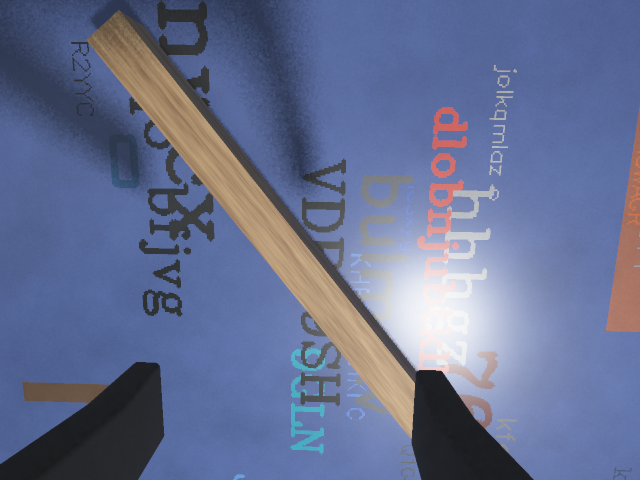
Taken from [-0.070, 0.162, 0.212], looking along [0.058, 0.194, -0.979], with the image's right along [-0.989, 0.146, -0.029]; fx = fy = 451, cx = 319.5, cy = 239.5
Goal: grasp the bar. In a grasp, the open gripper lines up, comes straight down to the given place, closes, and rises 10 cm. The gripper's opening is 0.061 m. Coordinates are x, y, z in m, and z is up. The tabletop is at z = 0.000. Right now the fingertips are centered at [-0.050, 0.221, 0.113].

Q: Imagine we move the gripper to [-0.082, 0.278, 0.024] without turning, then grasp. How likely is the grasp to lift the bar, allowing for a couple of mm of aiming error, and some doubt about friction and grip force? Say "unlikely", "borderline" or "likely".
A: borderline

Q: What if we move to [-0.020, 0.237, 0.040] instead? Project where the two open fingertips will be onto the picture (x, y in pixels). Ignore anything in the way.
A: [164, 346] and [312, 350]

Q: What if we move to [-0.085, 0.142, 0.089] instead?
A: [263, 58] and [501, 60]

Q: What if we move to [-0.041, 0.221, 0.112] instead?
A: [128, 403] and [376, 411]

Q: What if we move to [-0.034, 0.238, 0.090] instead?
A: [152, 414] and [352, 420]

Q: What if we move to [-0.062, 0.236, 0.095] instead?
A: [234, 406] and [446, 413]

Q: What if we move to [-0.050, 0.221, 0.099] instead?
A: [181, 373] and [404, 379]

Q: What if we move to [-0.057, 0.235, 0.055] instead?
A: [244, 346] and [407, 350]
